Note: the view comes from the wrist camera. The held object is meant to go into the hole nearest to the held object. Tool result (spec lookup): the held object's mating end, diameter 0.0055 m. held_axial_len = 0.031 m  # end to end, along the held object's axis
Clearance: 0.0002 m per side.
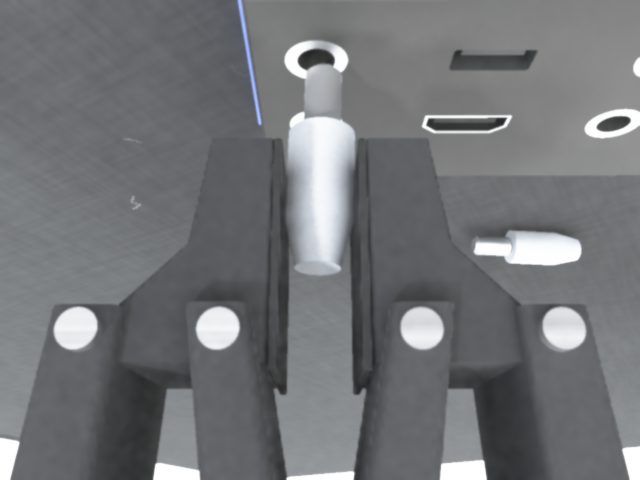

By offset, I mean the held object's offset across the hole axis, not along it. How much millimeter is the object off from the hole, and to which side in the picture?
1.1 mm to the right
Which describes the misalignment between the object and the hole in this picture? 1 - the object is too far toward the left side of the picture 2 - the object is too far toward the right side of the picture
2
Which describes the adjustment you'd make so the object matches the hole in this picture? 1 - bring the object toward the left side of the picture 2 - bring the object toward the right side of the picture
1
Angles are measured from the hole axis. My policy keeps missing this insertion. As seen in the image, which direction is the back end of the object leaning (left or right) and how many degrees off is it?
Left, 2 degrees
